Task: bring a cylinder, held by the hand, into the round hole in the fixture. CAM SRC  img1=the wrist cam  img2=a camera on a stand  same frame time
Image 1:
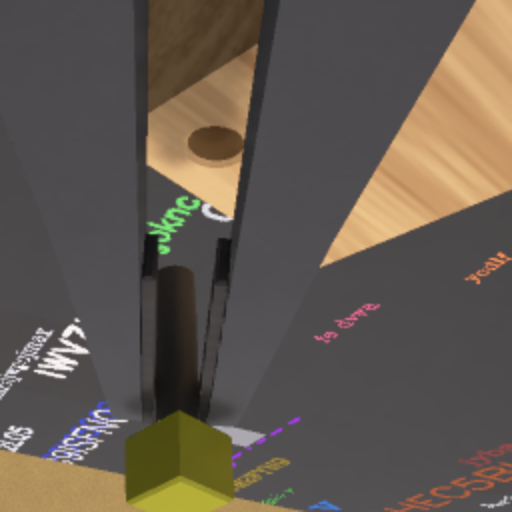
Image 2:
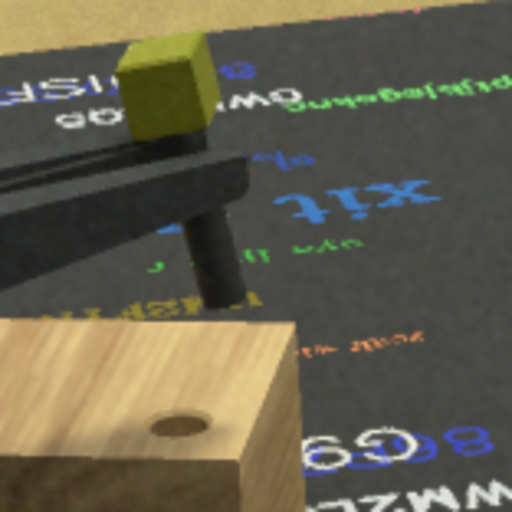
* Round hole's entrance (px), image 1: (215, 147)
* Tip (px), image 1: (173, 279)
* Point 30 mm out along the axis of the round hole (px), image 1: (201, 344)
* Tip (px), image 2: (225, 299)
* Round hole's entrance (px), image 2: (178, 422)
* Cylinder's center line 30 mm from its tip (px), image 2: (169, 90)
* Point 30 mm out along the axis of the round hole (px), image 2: (163, 212)
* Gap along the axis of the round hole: 18 mm
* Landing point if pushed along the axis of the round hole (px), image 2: (233, 421)
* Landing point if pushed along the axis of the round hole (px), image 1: (182, 170)
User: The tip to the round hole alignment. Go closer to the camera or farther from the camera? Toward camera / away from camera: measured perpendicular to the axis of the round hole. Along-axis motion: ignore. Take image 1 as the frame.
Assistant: Closer
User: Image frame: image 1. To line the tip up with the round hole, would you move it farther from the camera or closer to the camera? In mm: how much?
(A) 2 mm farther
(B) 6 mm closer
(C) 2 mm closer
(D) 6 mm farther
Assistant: B
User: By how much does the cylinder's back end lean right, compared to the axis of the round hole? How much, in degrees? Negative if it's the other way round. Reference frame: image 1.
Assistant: +5
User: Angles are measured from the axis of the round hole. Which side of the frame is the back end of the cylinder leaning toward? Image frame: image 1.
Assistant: Right
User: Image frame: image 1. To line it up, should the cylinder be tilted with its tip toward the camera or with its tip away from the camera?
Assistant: Tilt it 9° with its tip toward the camera.
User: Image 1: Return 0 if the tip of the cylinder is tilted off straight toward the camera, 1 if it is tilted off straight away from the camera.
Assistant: 1
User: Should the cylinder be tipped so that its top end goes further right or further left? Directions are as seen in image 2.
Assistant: right
